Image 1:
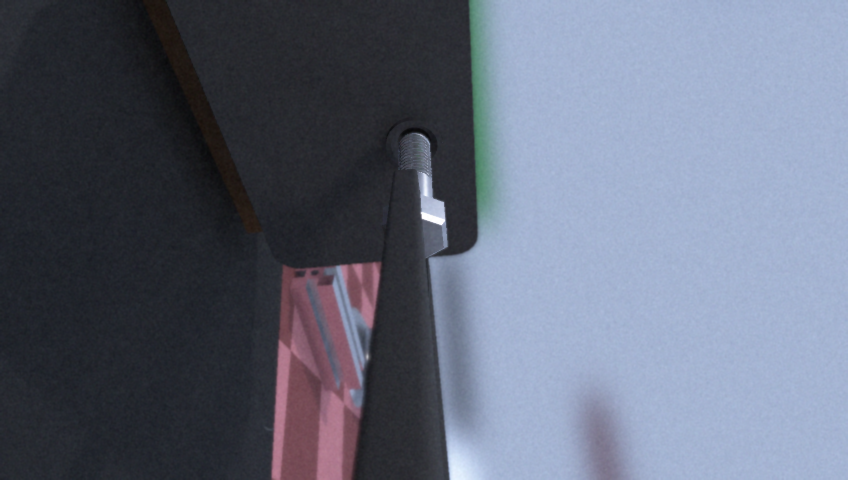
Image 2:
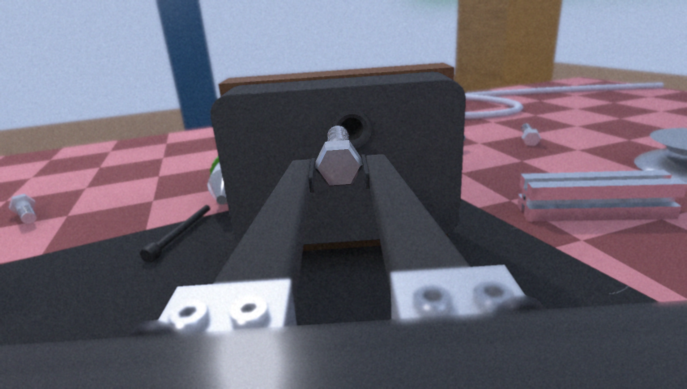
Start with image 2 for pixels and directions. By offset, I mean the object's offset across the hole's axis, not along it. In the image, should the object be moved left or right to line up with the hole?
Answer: Right
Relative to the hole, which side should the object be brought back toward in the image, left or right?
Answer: Right
